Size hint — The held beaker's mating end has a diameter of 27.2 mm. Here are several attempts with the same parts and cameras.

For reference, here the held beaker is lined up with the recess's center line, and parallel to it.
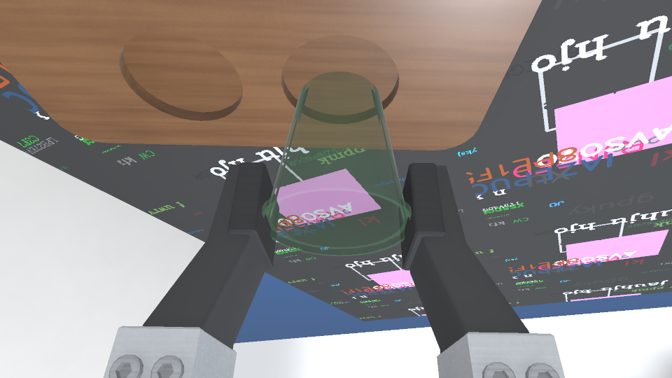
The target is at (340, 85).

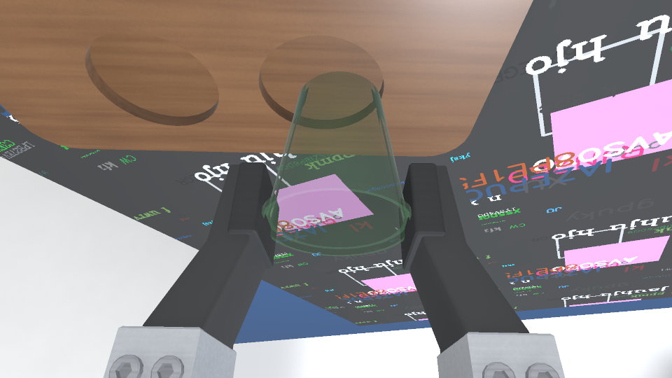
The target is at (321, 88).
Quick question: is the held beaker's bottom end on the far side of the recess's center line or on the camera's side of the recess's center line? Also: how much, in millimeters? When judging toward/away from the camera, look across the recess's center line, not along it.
4.7 mm to the far side
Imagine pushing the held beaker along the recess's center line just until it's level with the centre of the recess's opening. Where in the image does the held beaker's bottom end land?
(339, 100)

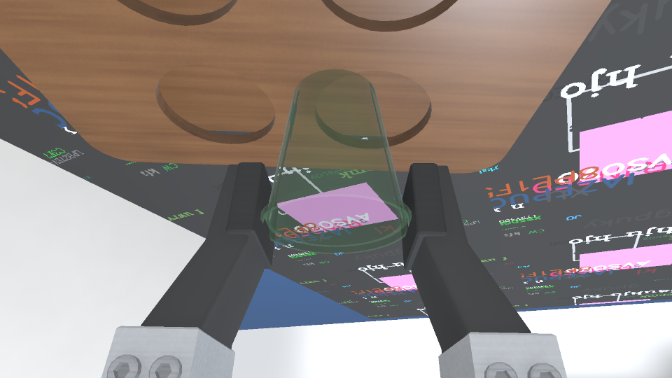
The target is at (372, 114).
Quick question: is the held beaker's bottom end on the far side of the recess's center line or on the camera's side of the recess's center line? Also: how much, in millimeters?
8.1 mm to the camera's side
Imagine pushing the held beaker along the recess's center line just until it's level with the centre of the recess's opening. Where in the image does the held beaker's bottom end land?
(335, 98)

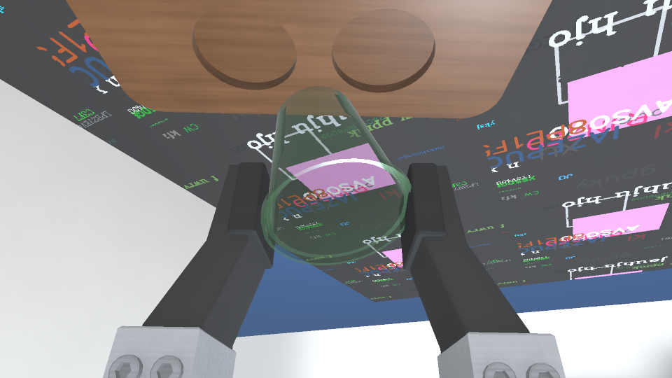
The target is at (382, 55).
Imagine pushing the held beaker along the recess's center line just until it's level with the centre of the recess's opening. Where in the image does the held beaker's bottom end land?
(320, 55)

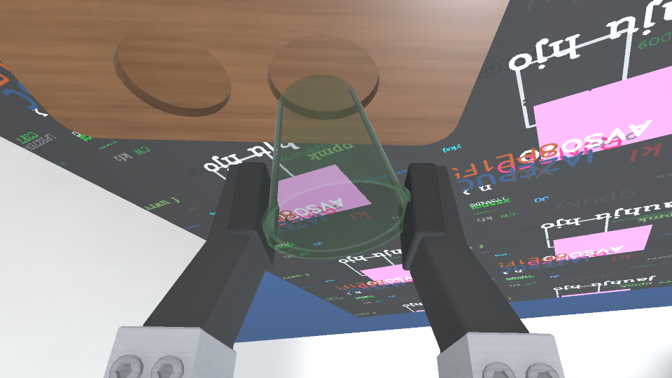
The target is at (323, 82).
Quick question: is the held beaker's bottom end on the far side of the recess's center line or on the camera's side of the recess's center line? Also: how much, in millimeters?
2.5 mm to the camera's side
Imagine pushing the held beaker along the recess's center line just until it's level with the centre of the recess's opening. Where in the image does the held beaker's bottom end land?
(320, 76)

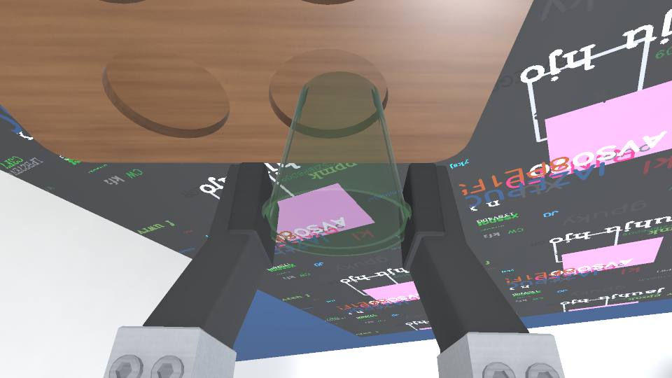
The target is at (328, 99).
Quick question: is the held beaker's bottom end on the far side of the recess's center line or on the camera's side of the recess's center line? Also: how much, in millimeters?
1.0 mm to the camera's side
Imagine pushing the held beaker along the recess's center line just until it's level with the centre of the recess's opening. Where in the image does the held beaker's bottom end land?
(339, 97)

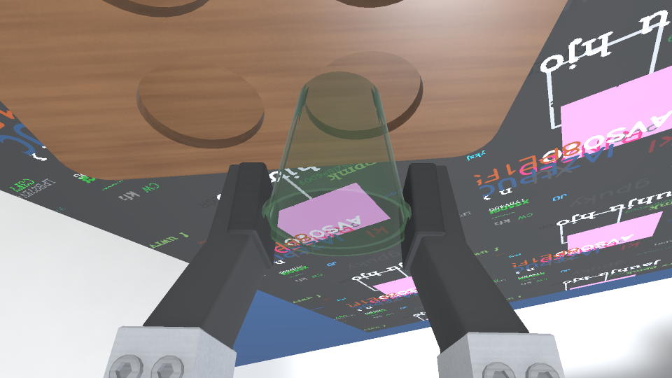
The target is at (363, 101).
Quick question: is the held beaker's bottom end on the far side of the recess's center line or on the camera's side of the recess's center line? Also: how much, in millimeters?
2.9 mm to the camera's side
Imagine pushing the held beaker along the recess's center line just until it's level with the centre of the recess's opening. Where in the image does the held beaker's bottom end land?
(339, 98)

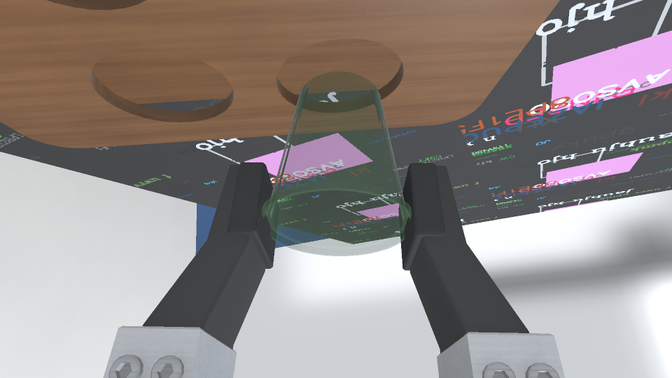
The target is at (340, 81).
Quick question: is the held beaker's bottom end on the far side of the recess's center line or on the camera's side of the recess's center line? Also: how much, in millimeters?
7.2 mm to the far side
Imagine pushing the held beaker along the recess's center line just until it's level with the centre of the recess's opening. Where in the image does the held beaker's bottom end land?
(338, 93)
